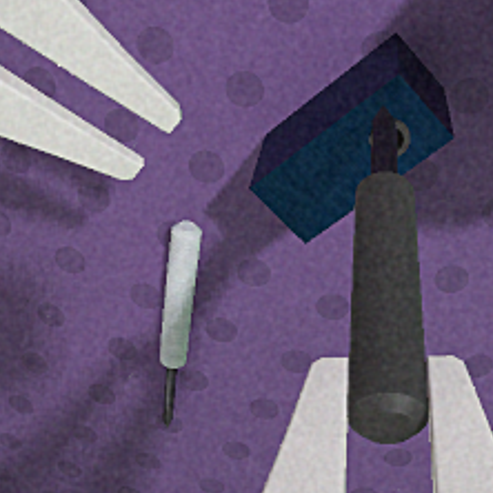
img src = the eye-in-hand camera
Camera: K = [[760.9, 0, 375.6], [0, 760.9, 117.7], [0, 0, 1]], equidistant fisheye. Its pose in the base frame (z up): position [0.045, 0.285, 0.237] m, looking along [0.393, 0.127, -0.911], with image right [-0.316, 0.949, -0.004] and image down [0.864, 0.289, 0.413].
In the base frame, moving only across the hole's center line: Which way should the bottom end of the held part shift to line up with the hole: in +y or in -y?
+y
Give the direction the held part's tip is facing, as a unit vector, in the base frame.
[-0.09, -0.03, -1.00]
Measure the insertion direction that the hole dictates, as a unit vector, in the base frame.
[0.00, 0.00, -1.00]
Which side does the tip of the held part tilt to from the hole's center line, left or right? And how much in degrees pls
0°
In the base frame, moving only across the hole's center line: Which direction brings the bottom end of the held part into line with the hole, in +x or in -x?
+x
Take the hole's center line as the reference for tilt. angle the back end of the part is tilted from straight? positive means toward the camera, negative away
-6°
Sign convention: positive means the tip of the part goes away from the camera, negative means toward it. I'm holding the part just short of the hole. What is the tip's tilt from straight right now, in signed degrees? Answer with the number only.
-6
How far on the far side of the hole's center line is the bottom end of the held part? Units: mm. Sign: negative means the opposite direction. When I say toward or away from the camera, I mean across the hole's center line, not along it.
-10
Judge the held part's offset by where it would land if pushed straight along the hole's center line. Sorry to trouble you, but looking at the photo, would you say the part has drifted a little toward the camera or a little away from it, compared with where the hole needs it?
toward
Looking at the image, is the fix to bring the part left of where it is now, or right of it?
The fix is to bring it right.
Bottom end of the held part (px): (383, 106)
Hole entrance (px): (389, 139)
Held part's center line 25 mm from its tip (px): (384, 161)
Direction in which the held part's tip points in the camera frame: [0.00, -0.50, 0.87]
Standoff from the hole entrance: 1 mm
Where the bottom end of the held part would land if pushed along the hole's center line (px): (383, 104)
